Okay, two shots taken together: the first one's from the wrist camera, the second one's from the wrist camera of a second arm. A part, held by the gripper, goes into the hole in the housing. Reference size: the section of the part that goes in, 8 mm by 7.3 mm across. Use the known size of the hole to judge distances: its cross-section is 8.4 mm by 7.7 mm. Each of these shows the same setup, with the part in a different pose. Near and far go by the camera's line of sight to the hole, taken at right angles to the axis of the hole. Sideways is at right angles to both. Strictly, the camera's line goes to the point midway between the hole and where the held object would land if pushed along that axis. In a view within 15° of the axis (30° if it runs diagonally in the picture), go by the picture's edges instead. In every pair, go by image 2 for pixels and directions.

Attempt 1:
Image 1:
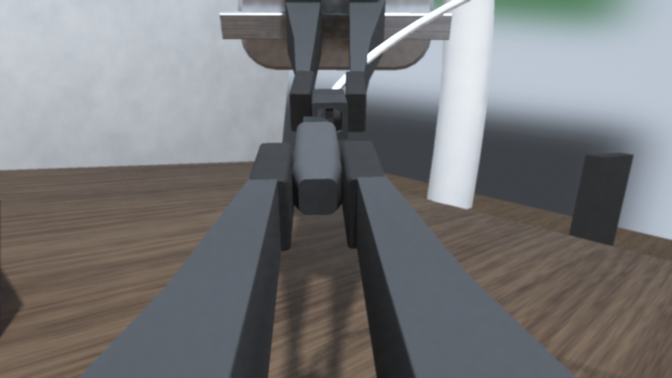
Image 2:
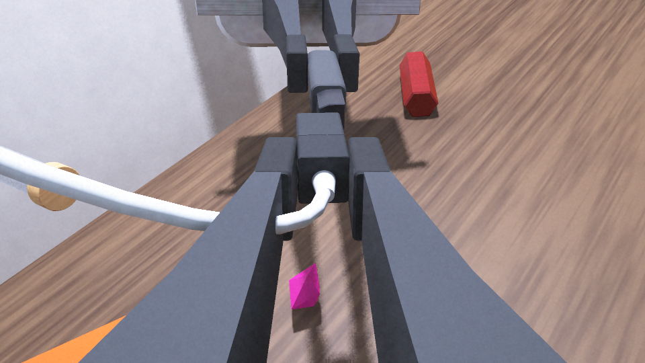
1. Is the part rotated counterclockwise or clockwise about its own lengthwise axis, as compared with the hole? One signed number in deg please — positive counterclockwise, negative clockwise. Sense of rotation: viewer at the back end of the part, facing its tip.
0

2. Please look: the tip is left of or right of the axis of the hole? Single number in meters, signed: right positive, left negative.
+0.0044

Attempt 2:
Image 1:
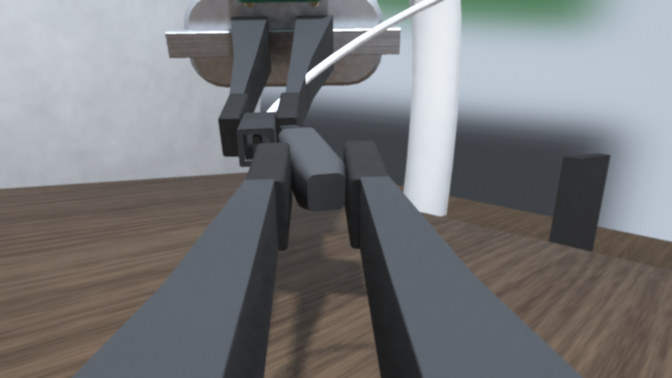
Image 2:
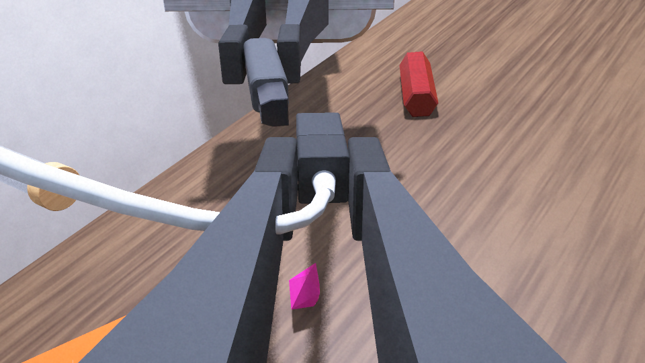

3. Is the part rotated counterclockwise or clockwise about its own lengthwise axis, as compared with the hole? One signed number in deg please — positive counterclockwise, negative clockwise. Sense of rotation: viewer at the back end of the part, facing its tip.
-1

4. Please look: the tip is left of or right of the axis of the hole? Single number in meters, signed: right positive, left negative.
-0.0111

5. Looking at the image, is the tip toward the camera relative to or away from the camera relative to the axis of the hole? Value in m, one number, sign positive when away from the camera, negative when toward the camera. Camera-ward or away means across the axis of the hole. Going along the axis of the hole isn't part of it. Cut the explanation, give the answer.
-0.0040

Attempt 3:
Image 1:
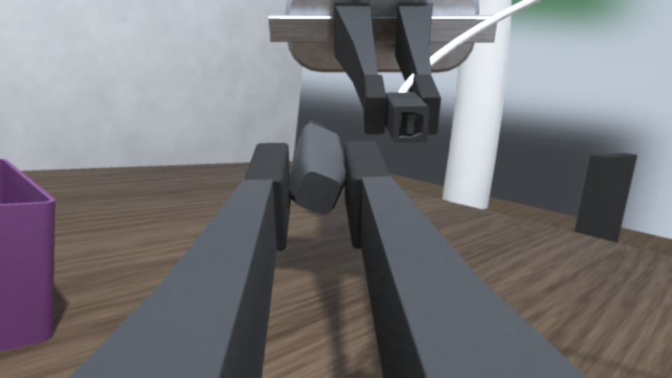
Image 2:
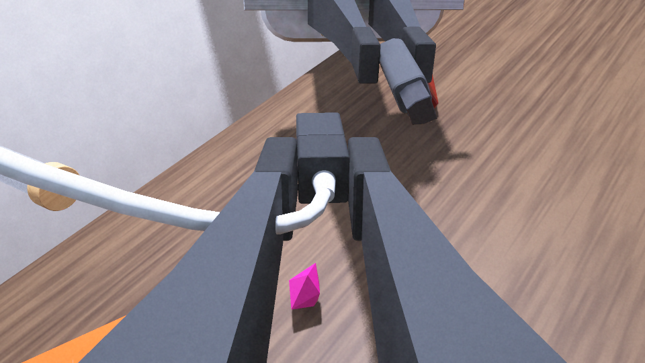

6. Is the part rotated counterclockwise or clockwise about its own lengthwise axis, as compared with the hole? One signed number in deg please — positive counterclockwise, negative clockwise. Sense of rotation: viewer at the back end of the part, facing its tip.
-24

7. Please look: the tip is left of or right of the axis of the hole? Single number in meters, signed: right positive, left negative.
+0.0284

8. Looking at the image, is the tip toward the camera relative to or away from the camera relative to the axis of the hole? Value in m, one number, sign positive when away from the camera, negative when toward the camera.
+0.0110

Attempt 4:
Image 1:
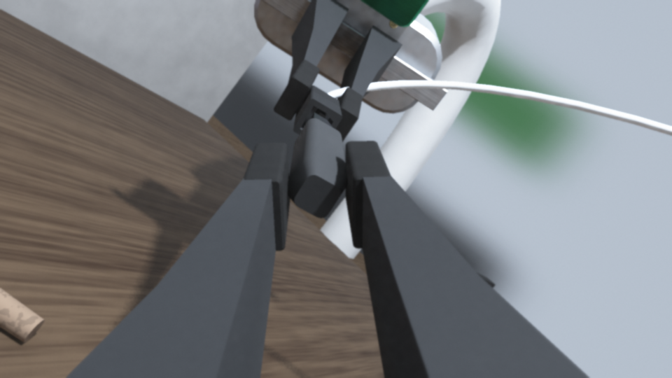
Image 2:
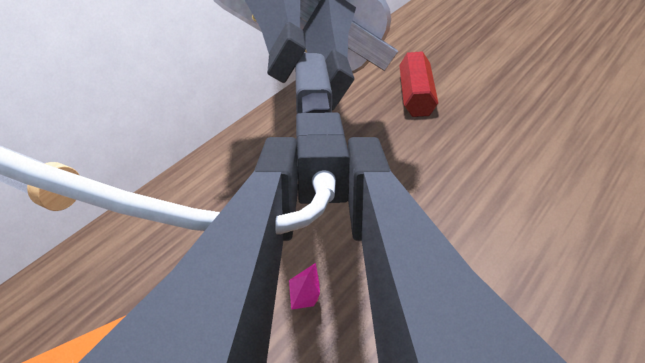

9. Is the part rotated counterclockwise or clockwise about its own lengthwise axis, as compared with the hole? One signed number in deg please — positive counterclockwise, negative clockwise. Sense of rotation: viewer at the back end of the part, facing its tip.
0

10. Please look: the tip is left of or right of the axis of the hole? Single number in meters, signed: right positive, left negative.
-0.0001

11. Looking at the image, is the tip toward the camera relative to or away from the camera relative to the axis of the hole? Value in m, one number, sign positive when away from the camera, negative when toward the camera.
0.0000

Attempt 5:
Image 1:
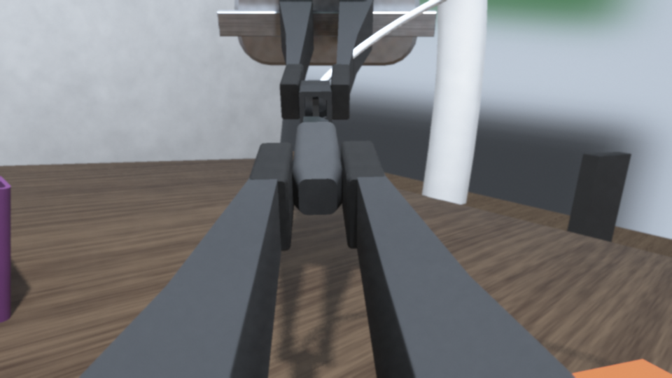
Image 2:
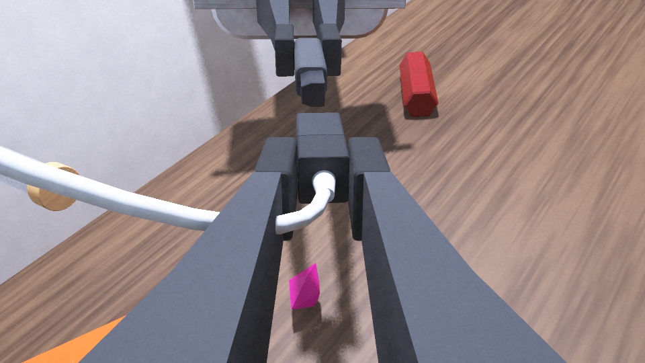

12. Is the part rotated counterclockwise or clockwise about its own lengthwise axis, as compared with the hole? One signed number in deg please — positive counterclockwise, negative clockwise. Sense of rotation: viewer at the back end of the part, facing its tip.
0

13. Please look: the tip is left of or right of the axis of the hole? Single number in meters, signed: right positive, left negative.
0.0000

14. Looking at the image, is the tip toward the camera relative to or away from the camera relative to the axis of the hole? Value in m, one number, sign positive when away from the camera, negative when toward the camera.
0.0000

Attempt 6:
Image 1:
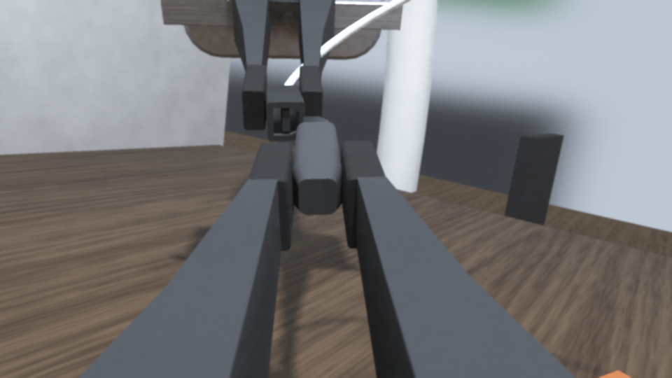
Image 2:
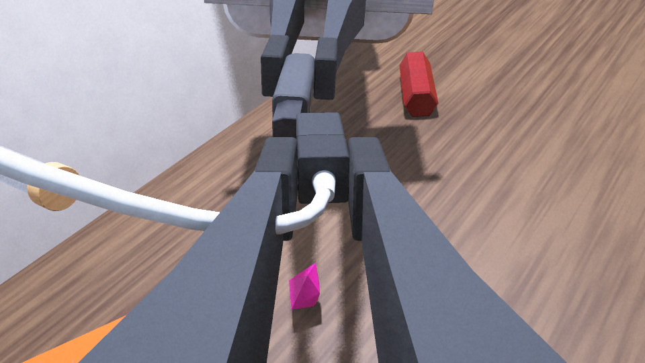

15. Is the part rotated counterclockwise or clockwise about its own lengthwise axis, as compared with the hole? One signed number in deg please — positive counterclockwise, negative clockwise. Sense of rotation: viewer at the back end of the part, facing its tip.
+2

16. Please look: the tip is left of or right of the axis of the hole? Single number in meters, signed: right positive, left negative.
-0.0085

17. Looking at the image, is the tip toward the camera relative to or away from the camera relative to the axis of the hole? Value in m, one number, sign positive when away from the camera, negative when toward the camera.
+0.0009
